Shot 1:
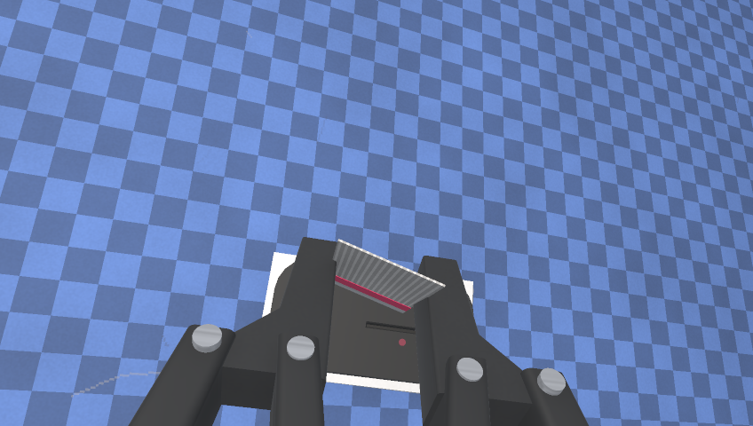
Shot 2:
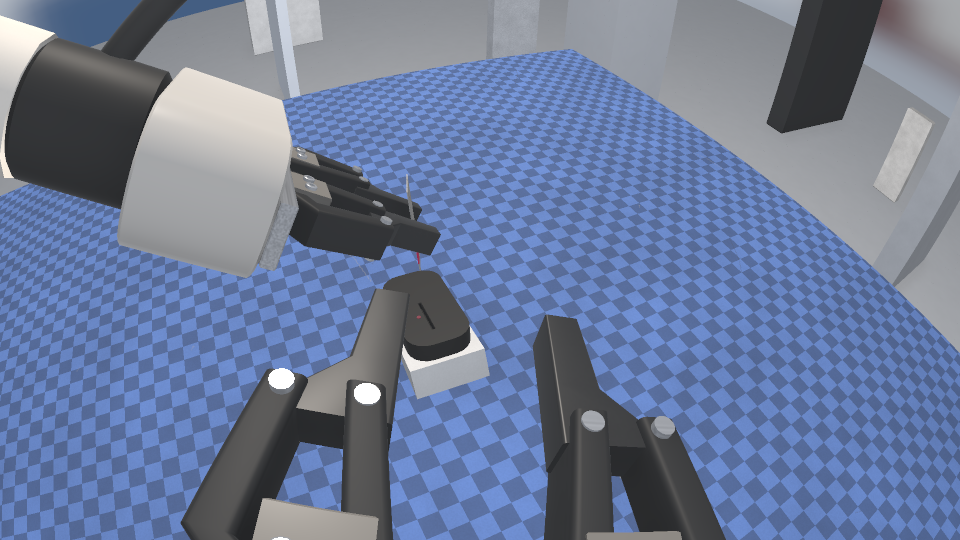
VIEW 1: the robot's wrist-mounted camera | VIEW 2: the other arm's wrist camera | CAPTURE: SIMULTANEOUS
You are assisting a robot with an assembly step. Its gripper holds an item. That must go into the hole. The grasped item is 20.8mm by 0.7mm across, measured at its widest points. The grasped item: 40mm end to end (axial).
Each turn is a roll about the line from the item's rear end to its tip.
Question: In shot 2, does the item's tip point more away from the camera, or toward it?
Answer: away
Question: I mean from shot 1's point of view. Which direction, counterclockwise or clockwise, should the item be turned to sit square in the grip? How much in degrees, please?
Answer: counterclockwise, 15.6 deg
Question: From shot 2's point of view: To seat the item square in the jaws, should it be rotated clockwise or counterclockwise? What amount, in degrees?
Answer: counterclockwise, 15.6 deg
